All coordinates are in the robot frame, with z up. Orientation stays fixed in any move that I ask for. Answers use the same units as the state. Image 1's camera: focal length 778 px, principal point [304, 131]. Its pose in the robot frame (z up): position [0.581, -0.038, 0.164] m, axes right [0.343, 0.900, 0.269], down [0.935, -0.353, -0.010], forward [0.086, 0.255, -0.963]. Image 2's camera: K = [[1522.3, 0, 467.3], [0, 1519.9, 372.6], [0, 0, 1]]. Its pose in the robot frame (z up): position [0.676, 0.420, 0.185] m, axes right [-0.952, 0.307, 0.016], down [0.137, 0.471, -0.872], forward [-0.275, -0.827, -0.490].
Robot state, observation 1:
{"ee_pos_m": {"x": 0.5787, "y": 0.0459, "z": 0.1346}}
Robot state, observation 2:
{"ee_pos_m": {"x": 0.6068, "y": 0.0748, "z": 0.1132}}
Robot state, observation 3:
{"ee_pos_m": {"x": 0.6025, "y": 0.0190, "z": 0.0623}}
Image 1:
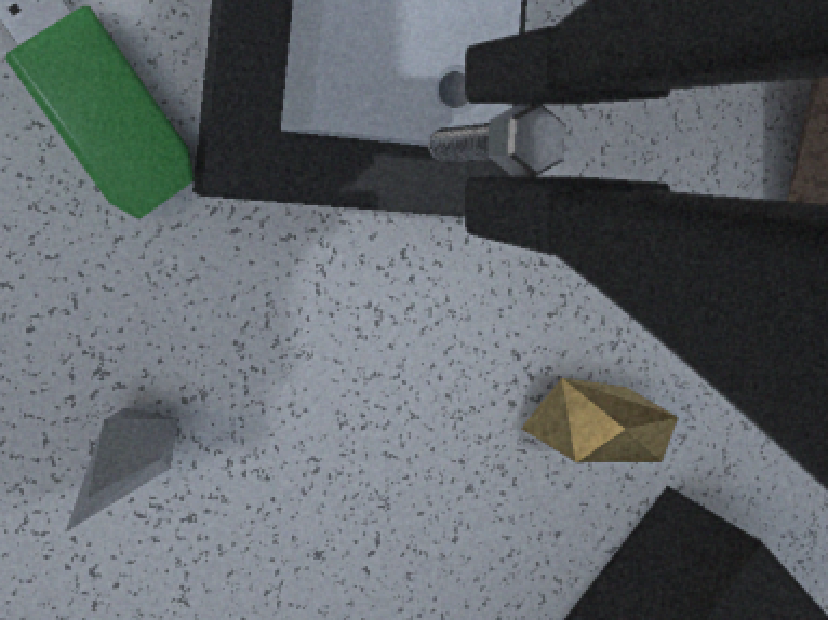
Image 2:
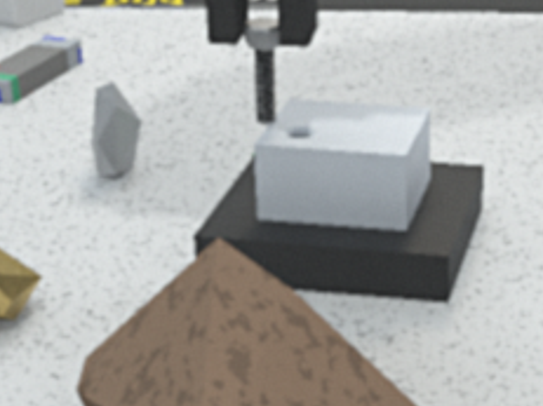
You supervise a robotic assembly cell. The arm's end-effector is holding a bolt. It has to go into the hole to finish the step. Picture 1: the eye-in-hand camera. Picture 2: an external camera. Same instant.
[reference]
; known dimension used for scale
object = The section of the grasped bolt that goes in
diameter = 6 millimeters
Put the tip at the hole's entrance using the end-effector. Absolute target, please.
{"x": 0.5946, "y": 0.0262, "z": 0.0606}
